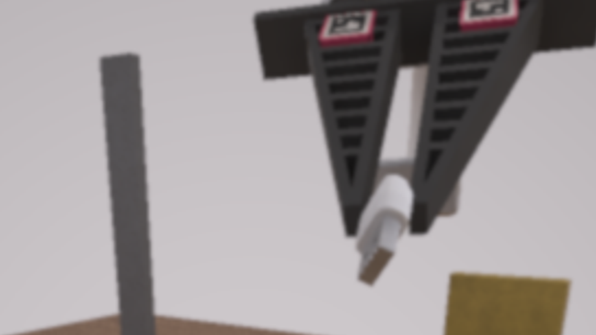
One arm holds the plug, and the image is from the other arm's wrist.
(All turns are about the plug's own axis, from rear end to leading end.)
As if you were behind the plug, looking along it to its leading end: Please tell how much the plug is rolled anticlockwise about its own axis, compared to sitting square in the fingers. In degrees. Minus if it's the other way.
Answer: 32
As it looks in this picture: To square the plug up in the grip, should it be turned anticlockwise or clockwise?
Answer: anticlockwise
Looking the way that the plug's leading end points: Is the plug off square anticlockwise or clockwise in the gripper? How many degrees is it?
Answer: anticlockwise, 32°
